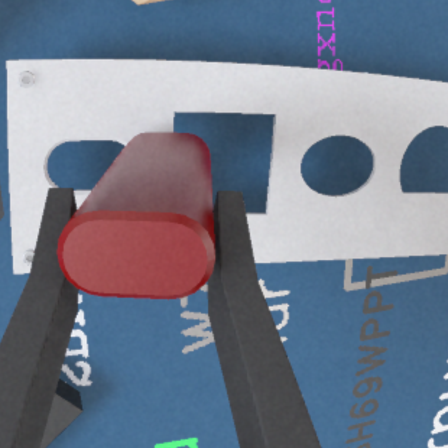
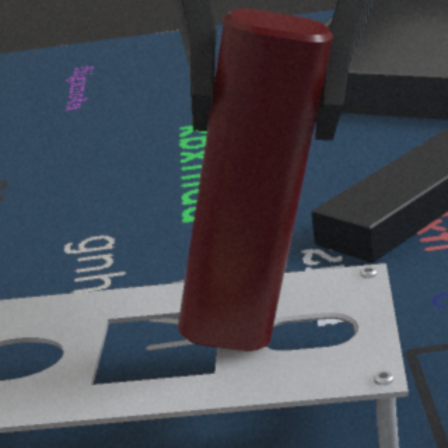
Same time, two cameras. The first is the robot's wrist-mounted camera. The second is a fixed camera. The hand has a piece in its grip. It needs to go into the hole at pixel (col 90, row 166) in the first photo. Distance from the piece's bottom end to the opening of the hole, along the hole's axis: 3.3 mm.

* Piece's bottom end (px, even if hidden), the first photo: (167, 156)
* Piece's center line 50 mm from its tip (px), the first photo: (153, 198)
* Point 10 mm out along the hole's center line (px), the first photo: (94, 174)
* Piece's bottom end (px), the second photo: (224, 335)
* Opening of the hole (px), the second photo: (307, 331)
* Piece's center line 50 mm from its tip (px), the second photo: (253, 168)
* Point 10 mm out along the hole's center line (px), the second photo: (303, 299)
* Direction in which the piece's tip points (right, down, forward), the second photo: [-0.17, 0.85, 0.50]
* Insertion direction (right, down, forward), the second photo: [0.11, 0.87, 0.49]
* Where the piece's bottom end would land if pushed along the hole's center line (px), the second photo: (225, 345)
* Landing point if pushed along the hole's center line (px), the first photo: (164, 153)

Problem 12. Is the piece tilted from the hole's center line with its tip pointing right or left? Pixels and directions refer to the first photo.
Right

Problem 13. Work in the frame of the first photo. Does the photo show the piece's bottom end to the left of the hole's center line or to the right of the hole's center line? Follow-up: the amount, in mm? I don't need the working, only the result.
Right, 22.3 mm

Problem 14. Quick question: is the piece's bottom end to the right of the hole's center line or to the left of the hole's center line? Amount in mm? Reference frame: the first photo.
Right, 22.3 mm

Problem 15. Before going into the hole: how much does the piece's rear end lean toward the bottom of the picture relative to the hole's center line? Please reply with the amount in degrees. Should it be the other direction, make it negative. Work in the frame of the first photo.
-2

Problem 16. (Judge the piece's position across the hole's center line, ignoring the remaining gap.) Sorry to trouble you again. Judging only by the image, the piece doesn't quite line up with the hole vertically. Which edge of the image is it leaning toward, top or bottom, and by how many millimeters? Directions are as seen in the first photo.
Top, 2.8 mm

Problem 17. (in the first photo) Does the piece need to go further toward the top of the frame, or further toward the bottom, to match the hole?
Further toward the bottom
